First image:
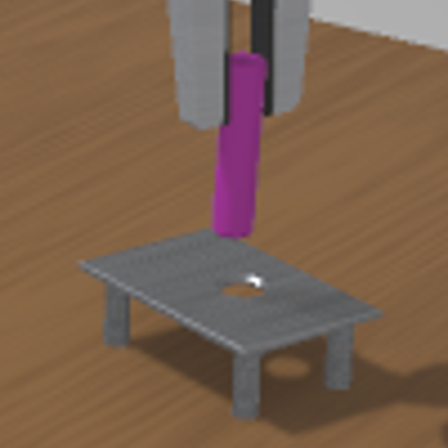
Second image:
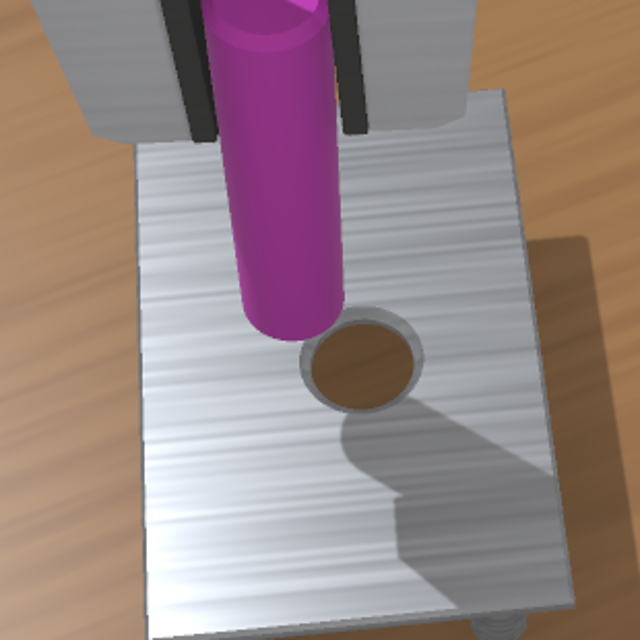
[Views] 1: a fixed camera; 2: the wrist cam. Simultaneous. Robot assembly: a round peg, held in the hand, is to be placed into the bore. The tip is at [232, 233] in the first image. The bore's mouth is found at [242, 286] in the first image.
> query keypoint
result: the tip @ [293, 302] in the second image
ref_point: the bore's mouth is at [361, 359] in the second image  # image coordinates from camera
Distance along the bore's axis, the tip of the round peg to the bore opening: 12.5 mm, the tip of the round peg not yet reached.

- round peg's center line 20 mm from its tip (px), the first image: [240, 130]
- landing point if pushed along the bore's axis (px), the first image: [229, 294]
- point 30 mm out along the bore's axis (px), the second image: [331, 141]

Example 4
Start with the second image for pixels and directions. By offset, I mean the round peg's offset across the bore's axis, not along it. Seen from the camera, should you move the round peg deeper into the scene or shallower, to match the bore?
Deeper

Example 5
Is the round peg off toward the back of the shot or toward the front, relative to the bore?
Toward the front
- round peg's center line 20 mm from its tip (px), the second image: [278, 139]
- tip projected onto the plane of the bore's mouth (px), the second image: [309, 381]

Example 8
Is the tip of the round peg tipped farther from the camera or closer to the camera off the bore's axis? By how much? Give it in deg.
1° closer

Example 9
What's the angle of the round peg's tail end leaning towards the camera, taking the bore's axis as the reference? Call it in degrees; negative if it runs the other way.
-1

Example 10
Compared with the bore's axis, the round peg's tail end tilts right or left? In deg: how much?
3° right

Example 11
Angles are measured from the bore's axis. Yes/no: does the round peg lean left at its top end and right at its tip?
no
